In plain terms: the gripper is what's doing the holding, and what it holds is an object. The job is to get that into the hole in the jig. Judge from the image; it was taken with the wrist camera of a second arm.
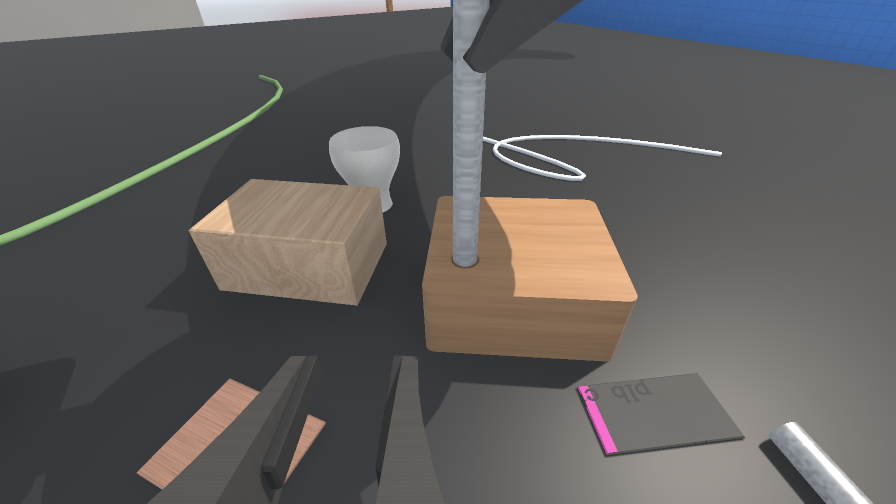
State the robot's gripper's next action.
It's lined up and straight, so push it straight in.
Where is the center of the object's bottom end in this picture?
[465, 258]
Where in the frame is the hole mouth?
[465, 259]
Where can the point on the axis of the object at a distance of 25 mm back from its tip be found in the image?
[466, 190]
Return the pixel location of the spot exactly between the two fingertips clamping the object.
[459, 61]
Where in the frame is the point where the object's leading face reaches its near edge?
[464, 266]
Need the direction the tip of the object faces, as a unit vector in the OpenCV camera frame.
[0.01, 0.79, 0.61]
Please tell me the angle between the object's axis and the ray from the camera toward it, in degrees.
51°
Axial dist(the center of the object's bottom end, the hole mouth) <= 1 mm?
yes
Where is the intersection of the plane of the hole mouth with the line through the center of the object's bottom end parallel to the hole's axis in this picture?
[465, 259]
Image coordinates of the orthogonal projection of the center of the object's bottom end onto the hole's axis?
[465, 258]
